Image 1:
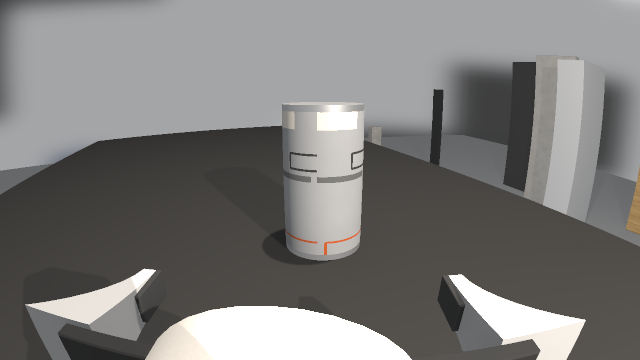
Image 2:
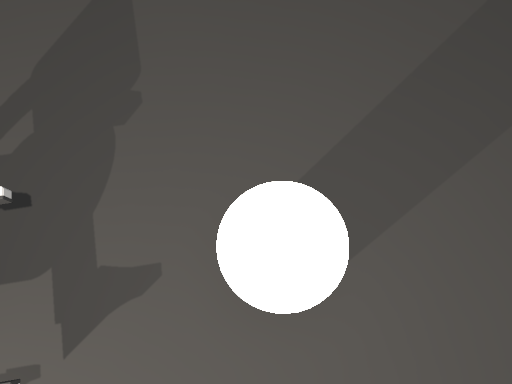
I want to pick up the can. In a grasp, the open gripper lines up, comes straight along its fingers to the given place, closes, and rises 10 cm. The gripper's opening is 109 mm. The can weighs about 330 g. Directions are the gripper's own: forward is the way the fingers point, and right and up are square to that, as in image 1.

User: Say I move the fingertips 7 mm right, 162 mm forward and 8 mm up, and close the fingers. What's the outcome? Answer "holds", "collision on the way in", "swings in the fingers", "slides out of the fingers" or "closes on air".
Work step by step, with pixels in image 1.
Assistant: Open fingertips: [255, 168] and [386, 168]
Their height above the table: 69 mm
Way in: clear.
The fingers overlap it by 31 mm from their tips.
Width at the pads: 65 mm
Once gripped, the pads press on it about 5° from head-on.
Weight: about 330 g
Center of mass: [323, 176]
The pads can hold that.
Answer: holds
